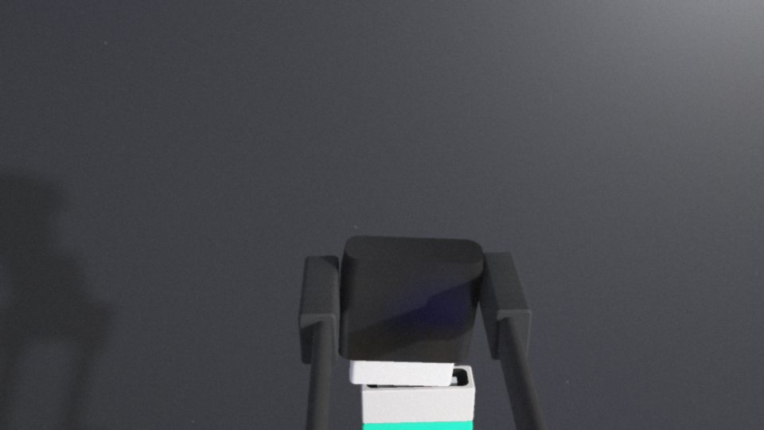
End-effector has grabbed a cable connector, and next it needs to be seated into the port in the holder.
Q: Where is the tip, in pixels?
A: (400, 376)

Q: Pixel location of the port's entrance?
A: (417, 378)

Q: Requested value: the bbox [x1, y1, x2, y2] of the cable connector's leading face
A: [349, 365, 450, 386]

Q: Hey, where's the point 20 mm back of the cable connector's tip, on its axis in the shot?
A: (406, 321)

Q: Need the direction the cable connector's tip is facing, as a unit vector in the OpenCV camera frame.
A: [-0.06, 0.80, 0.60]

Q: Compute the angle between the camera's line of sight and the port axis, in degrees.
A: 48

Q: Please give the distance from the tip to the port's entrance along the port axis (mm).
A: 1.4

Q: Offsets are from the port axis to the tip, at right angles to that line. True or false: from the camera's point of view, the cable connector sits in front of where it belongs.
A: True

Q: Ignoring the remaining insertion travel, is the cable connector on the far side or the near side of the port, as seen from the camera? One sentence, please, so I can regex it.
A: It is on the near side.

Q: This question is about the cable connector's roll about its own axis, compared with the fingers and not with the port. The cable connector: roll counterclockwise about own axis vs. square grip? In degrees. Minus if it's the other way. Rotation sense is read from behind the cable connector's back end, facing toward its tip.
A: 0

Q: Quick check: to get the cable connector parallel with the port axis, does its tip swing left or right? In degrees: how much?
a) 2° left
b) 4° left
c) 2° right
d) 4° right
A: d

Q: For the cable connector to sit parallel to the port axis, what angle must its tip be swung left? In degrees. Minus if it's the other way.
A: -4

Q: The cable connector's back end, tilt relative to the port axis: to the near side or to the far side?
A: near side

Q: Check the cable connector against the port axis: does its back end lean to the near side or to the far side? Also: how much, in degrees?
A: 7° to the near side
